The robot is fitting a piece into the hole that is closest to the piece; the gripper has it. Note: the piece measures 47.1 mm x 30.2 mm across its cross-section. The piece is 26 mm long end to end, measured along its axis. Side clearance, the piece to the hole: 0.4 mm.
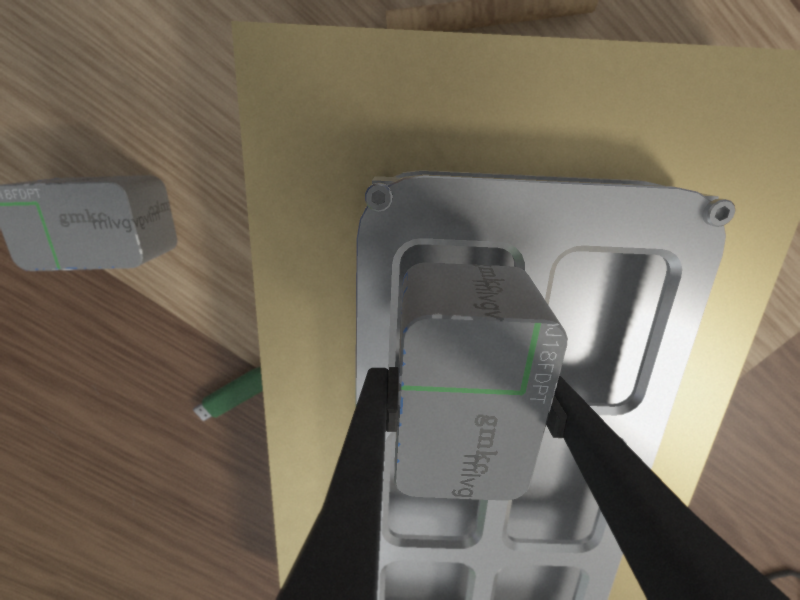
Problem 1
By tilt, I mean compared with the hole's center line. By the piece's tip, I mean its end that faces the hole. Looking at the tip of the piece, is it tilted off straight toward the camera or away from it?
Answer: Toward
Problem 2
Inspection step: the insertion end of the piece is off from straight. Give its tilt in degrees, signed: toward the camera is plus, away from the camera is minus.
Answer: 5°
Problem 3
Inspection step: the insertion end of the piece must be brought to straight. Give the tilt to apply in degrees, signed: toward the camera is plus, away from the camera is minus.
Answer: -5°
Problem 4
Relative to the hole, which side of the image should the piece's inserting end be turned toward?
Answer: Left
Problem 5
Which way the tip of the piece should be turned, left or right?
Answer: It should be turned to the left.
